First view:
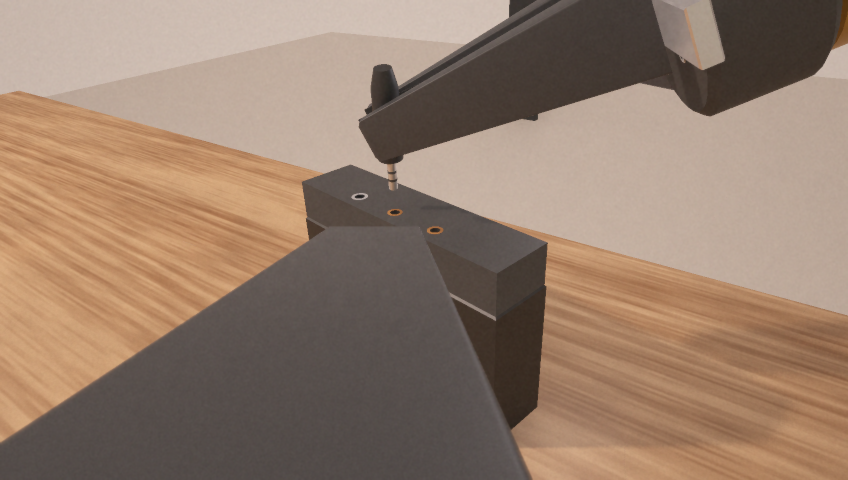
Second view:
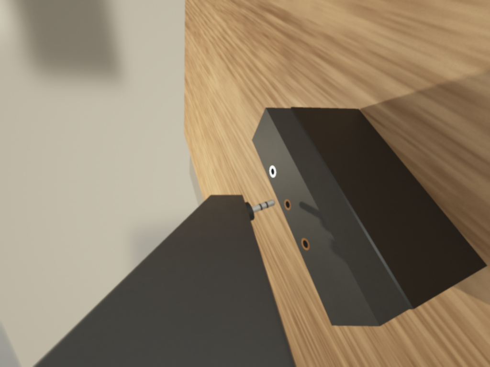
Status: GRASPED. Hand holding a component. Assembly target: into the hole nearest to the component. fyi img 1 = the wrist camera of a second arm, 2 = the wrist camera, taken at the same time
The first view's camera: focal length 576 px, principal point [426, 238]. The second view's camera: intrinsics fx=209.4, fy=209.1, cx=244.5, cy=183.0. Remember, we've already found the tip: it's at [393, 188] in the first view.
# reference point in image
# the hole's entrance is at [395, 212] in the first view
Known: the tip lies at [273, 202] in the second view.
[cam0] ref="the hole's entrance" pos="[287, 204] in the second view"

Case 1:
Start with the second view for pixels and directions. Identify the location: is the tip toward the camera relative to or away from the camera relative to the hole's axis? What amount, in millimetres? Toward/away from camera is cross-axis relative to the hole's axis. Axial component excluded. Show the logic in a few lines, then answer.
The second view: tip at [273, 202], hole at [287, 204]
The first view: tip at [393, 188], hole at [395, 212]
Let g be the gap along the axis, d the offset away from the second view's camera, and s the offset downward in the second view
s ≈ -2.6 mm
In the second view it looks 6.8 mm out along the axis: 0.84 g + 0.55 d + 0.01 s = 6.8
In the first view it looks 0.1 mm across the axis (right is positive): -0.95 d + 0.3 s = 0.1
Solving: g = 8.7 mm, d = -0.9 mm
Answer: 0.9 mm toward
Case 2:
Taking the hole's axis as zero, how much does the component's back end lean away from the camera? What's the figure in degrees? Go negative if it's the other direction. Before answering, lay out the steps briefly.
If it were straight, the component would be seen about 60° from end-on
It's seen about 64° from end-on
Its back end leans 64 - 60 = 4° away from the camera, so its tip points toward the camera
Answer: +4
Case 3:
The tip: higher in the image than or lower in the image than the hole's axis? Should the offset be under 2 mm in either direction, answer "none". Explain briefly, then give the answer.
Tip at [273, 202], hole at [287, 204]
Gap along the axis ≈ 8.7 mm
Pushed straight in, it lands at [287, 199]
Its miss has a component of 4.8 px up in the image
Scale that way ≈ 1.86 px/mm
Offset = 4.8 / 1.86 = 2.6 mm
Answer: higher
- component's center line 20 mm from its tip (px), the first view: [389, 143]
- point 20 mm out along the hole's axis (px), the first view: [391, 164]
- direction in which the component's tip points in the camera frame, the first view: [0.04, 0.78, 0.62]
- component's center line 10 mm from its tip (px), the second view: [256, 208]
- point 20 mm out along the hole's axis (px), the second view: [254, 210]
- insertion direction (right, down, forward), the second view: [0.91, -0.12, 0.39]
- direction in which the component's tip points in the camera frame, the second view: [0.90, -0.28, 0.34]
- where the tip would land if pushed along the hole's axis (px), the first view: [395, 209]
